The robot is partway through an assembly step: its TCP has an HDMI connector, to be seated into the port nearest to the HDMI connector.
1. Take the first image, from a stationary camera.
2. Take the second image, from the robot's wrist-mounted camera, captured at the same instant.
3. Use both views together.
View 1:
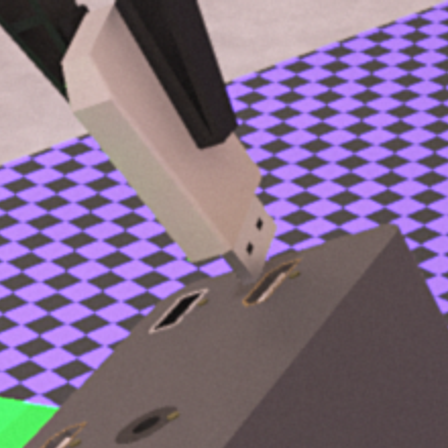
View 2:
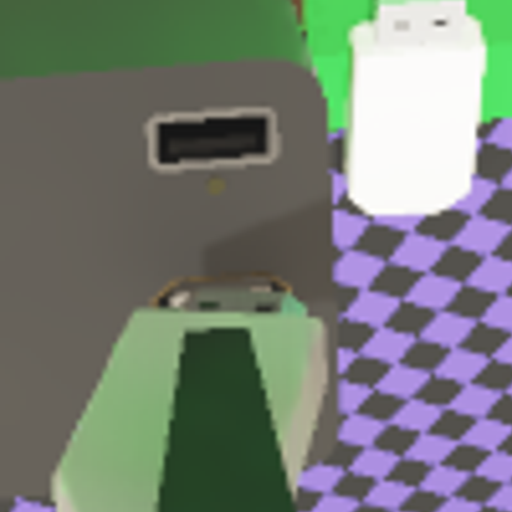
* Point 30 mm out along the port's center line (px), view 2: (247, 434)
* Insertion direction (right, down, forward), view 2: [-0.03, -0.35, 0.94]
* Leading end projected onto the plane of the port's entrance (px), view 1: (269, 279)
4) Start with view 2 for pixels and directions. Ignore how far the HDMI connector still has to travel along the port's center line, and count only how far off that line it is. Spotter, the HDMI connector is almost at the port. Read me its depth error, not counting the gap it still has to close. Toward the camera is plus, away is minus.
+0.7 mm
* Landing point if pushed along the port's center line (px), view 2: (240, 290)
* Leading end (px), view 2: (244, 307)
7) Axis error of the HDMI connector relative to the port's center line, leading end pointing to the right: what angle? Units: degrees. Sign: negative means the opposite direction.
16
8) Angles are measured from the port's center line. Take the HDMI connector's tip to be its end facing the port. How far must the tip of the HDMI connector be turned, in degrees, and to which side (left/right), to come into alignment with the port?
16 degrees, left
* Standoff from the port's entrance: 4.1 mm
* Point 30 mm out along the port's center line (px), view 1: (181, 122)
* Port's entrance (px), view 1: (269, 283)
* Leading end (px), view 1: (257, 257)
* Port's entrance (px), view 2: (222, 300)
